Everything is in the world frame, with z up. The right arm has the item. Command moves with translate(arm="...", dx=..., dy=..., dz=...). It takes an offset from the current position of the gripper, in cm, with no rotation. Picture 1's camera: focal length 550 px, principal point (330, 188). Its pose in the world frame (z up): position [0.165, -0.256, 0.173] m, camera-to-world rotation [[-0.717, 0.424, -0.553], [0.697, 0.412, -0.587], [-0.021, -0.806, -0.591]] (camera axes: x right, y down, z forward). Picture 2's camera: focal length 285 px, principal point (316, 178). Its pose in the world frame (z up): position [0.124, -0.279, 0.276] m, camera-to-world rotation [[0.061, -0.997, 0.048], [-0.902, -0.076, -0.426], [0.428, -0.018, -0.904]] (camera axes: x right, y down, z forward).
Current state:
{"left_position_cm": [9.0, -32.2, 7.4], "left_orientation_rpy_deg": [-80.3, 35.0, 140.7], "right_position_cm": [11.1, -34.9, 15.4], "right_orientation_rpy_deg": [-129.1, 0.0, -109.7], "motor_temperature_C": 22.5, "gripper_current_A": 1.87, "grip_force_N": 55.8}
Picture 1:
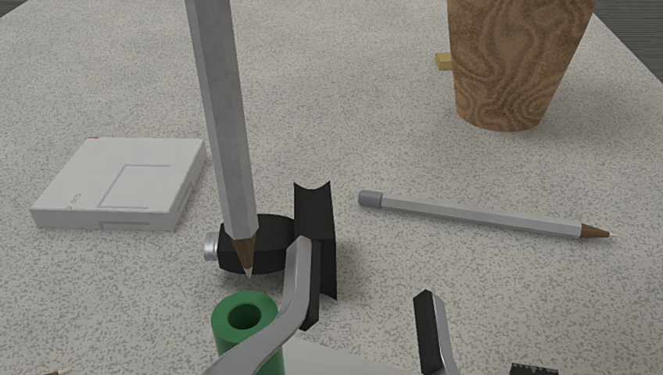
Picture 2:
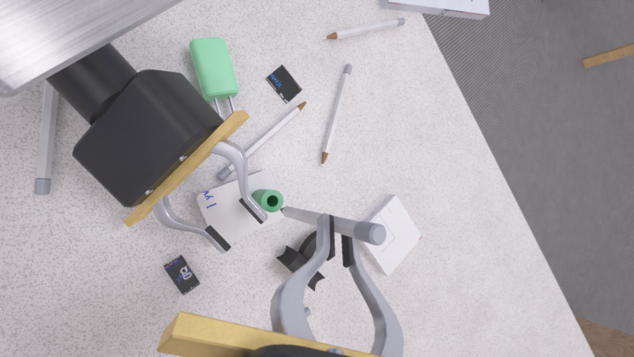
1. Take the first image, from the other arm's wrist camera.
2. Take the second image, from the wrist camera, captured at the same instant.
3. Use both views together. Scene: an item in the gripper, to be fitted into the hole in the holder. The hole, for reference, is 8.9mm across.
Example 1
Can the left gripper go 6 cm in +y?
translate(arm="left", dx=0.0, dy=6.0, dz=0.0)

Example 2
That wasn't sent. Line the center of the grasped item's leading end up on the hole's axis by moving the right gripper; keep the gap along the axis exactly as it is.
translate(arm="right", dx=0.6, dy=0.4, dz=0.0)
